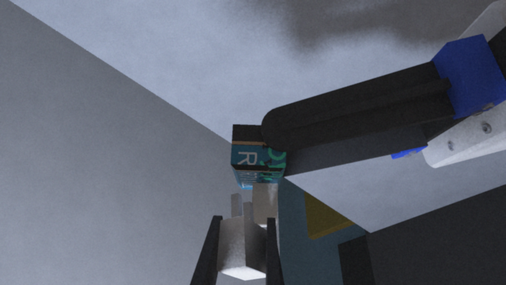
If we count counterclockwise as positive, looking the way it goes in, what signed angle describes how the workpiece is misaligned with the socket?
24.4°
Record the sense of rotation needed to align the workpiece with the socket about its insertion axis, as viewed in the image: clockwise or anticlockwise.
clockwise
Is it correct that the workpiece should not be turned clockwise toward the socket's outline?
No
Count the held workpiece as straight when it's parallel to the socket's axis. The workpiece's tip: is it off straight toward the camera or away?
Away, by 15.0°.
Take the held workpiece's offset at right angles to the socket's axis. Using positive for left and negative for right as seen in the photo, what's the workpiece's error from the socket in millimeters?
+10.6 mm
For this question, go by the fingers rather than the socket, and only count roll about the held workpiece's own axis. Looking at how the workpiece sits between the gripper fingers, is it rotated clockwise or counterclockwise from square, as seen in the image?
Counterclockwise
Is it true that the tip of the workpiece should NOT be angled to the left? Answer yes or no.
yes
